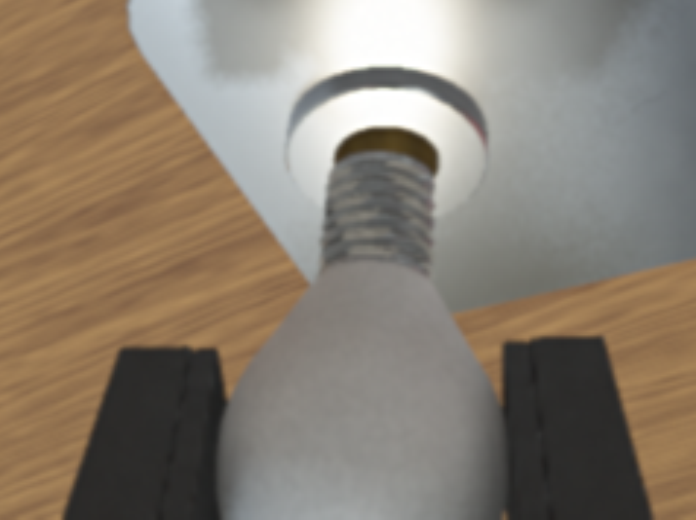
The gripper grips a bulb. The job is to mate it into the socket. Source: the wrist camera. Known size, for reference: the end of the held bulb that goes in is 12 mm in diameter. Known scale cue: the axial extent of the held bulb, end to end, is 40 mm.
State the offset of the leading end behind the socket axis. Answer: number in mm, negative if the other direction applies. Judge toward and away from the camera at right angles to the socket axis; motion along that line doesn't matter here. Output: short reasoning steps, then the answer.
Leading end at (381, 179), socket at (386, 161)
Gap along the axis ≈ 7.5 mm
Pushed straight in, it lands at (383, 125)
Its miss has a component of 35.5 px toward the viewer
Scale that way ≈ 5.94 px/mm
Offset = 35.5 / 5.94 = 6.0 mm
Final answer: -6.0
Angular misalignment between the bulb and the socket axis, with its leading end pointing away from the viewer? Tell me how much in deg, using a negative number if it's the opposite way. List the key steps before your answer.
If it were straight, the bulb would be seen about 51° from end-on
It's seen about 60° from end-on
Its back end leans 60 - 51 = 9° away from the viewer, so its leading end points toward the viewer
Final answer: -9
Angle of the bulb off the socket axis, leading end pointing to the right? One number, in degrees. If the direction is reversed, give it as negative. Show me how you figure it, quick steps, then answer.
Leading end at (381, 179)
30 mm back along its center line: (361, 491)
If it were straight, that would be at (370, 467)
The difference has a component of 8.5 px to the left
At about 11.62 px/mm, that's 8.5 / 11.62 = 0.7 mm
Its back end leans asin(0.7 / 30) = 1° that way, so its leading end points to the right
Final answer: 1
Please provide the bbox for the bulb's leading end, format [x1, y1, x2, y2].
[328, 150, 434, 206]
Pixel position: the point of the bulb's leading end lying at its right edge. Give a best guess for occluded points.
(434, 182)
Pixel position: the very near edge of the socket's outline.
(387, 123)
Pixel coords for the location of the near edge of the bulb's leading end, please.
(382, 150)
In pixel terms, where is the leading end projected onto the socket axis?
(384, 215)
